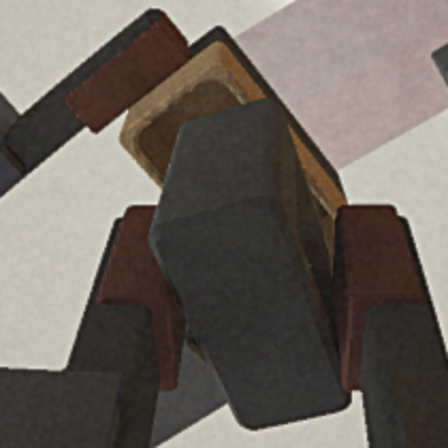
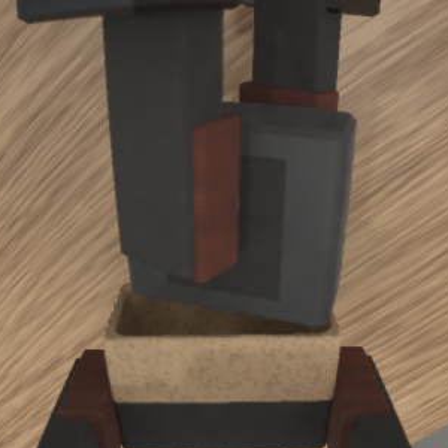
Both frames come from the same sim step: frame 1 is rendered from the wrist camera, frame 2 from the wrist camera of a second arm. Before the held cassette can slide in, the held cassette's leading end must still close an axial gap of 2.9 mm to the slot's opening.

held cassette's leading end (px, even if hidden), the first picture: (262, 205)
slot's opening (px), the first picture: (243, 192)
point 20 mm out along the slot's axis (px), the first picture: (246, 246)
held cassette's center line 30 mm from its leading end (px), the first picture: (258, 305)
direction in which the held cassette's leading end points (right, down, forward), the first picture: [0.04, -0.47, 0.88]
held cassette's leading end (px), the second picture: (236, 289)
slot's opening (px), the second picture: (221, 306)
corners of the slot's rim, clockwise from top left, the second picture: (128, 286), (315, 283), (331, 331), (112, 334)
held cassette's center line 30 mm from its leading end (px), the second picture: (236, 146)
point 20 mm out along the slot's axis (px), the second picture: (220, 213)
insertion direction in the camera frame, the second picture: [0.01, 0.82, 0.57]
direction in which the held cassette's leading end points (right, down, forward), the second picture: [0.01, 0.77, 0.63]
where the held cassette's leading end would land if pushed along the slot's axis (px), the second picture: (236, 301)
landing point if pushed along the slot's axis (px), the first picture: (261, 198)
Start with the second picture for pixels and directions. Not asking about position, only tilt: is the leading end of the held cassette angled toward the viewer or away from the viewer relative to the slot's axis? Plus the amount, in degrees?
away, 4.5°
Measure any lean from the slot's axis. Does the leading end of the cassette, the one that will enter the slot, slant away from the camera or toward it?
away
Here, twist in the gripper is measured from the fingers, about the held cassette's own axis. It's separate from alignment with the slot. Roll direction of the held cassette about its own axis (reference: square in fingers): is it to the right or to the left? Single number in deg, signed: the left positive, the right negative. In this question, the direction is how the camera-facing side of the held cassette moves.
-18.0
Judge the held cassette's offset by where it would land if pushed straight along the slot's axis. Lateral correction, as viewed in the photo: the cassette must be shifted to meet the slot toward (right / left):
Left
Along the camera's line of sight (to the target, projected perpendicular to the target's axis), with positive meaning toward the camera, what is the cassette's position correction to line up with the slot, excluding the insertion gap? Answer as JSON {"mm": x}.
{"mm": 2.0}
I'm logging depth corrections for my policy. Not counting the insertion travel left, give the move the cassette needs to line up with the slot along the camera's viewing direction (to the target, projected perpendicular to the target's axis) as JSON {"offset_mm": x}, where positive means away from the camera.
{"offset_mm": -2.0}
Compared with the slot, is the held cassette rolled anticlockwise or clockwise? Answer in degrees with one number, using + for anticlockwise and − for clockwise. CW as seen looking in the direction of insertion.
-18.1
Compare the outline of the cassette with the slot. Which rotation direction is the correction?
Counterclockwise
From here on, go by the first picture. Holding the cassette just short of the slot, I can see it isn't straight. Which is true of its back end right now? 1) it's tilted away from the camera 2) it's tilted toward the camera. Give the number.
1
